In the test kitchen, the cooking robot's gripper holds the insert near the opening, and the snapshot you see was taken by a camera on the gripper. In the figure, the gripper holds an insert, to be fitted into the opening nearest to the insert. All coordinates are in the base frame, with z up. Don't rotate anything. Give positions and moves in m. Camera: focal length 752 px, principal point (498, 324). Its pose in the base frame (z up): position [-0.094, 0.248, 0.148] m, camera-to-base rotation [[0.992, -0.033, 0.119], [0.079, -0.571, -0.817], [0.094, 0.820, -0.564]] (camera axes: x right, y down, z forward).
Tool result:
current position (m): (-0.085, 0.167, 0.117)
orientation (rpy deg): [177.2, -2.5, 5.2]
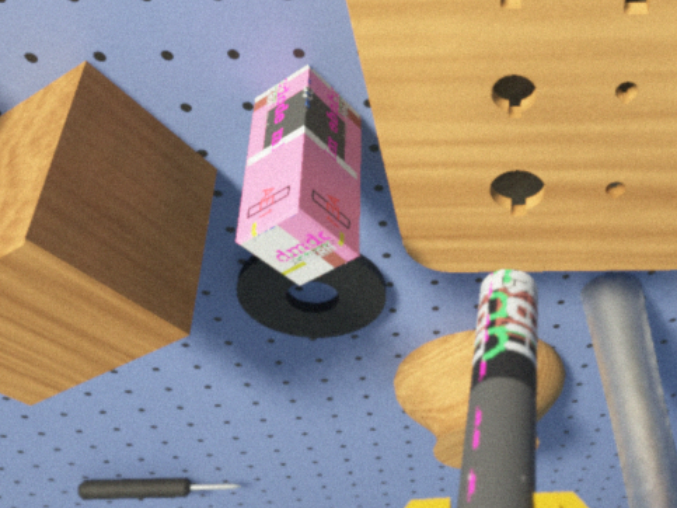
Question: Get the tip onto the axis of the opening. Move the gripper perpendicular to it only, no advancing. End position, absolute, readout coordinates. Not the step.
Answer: (-0.084, 0.162, 0.117)

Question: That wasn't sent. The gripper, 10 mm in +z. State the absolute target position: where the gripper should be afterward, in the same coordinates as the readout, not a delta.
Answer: (-0.085, 0.167, 0.127)

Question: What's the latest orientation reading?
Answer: [177.2, -2.5, 5.2]
